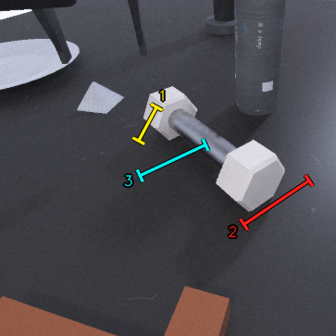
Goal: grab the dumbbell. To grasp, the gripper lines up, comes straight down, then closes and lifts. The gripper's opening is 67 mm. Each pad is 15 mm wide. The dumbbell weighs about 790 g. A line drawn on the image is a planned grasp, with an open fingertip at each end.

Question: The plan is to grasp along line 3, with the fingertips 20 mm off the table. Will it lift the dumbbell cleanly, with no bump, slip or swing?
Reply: No
